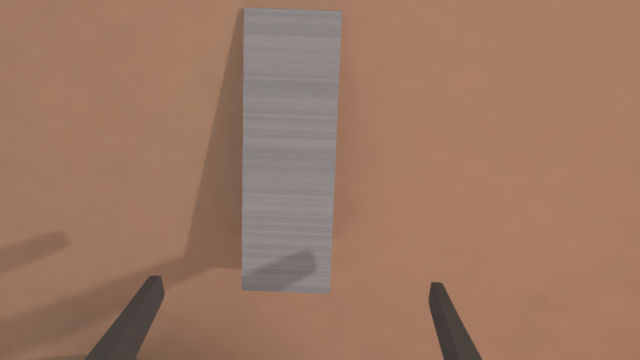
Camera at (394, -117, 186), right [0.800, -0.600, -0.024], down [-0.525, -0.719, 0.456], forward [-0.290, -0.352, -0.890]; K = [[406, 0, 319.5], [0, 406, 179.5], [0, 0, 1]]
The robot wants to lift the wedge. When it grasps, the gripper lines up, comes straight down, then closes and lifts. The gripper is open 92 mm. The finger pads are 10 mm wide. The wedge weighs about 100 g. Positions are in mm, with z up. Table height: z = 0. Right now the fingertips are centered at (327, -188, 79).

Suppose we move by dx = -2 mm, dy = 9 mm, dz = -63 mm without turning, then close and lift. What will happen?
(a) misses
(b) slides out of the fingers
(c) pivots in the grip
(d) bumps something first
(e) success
e

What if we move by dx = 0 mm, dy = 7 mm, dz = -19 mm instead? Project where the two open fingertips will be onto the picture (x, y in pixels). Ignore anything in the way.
(166, 238) and (408, 243)

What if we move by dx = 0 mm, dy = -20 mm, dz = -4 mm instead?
(207, 310) and (454, 316)

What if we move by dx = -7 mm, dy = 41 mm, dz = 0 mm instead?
(53, 213) and (344, 219)

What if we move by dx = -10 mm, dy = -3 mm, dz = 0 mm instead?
(150, 302) and (409, 309)
